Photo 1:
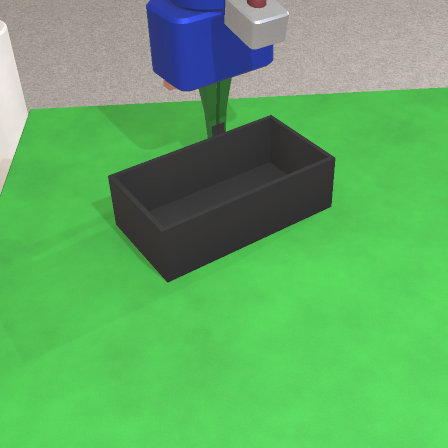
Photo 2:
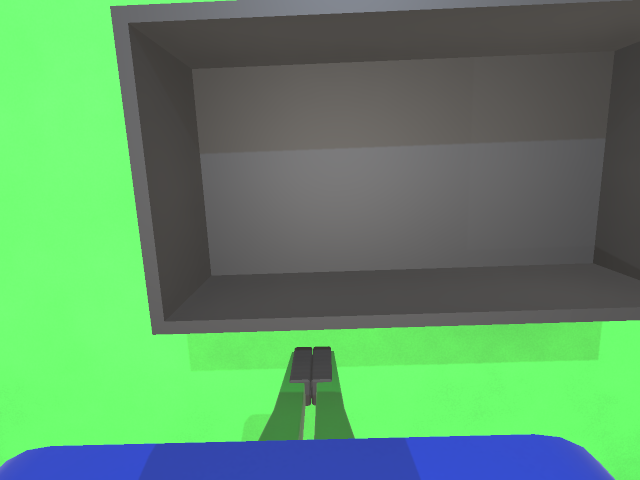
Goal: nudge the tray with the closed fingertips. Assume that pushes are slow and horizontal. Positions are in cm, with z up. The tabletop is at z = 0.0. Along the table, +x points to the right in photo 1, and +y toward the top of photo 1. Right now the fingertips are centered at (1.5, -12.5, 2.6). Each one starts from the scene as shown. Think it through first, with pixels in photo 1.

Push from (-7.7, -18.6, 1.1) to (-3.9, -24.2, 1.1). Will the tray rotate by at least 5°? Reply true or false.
Center of mass: (223, 198)
Path: (111, 198) to (148, 239)
Looking along the push, its line passes 7.4 cm right of the center of mass.
Pushing on the right turns it counterclockwise.
Answer: true

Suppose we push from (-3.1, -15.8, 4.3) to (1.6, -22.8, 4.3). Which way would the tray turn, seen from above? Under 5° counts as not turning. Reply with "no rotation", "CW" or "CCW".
Center of mass: (223, 198)
Path: (162, 148) to (216, 194)
Looking along the push, its line passes 2.1 cm right of the center of mass.
Pushing on the right turns it counterclockwise.
Answer: CCW

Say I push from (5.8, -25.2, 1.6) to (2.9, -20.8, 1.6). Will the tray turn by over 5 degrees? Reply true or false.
Center of mass: (223, 198)
Path: (271, 239) to (233, 206)
Looking along the push, its line passes 0.2 cm right of the center of mass.
That leaves almost no lever to turn it.
Answer: false

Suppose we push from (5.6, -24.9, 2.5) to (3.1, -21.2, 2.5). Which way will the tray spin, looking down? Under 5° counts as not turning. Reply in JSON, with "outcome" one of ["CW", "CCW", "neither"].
Center of mass: (223, 198)
Path: (268, 228) to (235, 200)
Looking along the push, its line passes 0.1 cm right of the center of mass.
That leaves almost no lever to turn it.
Answer: {"outcome": "neither"}
